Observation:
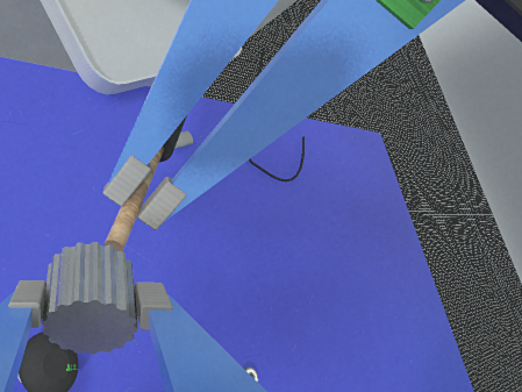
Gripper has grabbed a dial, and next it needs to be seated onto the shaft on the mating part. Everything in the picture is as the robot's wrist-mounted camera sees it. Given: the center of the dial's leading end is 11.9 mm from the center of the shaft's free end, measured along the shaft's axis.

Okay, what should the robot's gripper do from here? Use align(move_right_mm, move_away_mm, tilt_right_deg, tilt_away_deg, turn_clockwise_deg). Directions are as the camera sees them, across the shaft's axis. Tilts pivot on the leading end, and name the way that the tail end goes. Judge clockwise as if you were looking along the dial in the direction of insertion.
align(3.6, -1.1, -18, 9, 0)

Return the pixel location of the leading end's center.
[90, 271]

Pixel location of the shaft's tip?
[113, 247]

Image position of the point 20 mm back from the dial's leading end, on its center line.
[89, 325]

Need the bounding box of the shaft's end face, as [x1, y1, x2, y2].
[104, 240, 123, 253]

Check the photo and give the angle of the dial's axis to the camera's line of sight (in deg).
49 degrees

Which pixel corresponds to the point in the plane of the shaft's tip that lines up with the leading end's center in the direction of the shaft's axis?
[102, 244]
